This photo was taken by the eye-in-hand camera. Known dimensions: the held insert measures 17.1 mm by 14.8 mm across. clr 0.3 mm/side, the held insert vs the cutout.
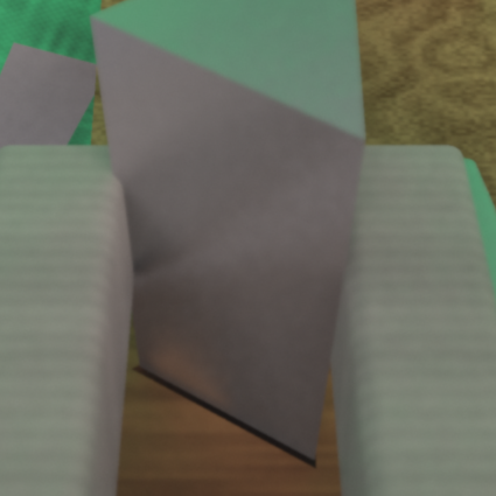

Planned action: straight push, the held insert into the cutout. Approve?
Yes. It's lined up and straight, so guide it straight in.

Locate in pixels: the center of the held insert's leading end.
[253, 366]

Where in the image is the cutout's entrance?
[252, 368]

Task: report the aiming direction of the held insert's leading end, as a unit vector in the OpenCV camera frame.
[0.00, 0.54, 0.84]

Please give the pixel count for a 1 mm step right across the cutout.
11.6

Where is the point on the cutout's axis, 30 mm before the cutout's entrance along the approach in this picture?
[259, 174]

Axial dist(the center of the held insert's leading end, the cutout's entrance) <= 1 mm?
yes

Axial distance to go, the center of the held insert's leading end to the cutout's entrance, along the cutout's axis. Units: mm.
0.2 mm

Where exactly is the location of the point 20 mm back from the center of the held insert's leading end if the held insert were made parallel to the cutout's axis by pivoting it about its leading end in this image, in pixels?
[258, 248]

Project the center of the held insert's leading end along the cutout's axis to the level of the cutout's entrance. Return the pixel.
[253, 367]

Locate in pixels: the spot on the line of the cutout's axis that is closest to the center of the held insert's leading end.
[252, 367]

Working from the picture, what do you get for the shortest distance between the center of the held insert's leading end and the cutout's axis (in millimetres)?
0.2
